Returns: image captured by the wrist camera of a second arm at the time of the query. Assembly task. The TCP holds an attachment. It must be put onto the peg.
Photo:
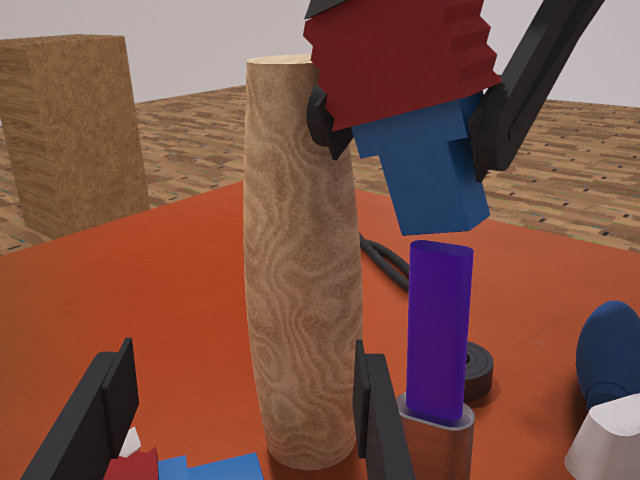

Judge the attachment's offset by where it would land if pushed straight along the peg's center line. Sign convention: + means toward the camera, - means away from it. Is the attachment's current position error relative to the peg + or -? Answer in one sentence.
The error is -.
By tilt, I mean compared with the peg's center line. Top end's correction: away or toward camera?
toward
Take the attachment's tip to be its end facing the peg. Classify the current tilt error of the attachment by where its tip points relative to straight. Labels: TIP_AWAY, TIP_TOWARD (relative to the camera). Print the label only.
TIP_TOWARD
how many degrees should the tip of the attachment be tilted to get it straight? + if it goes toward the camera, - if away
-5.4°
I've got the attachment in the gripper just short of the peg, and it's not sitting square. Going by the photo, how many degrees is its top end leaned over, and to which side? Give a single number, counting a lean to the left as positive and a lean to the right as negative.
17.1°
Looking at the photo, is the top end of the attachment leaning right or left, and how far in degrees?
Left, 17.1°
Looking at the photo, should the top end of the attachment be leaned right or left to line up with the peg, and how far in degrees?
Right, 17.1°
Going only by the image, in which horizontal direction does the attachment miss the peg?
Rightward
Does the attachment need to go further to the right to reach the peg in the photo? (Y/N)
N
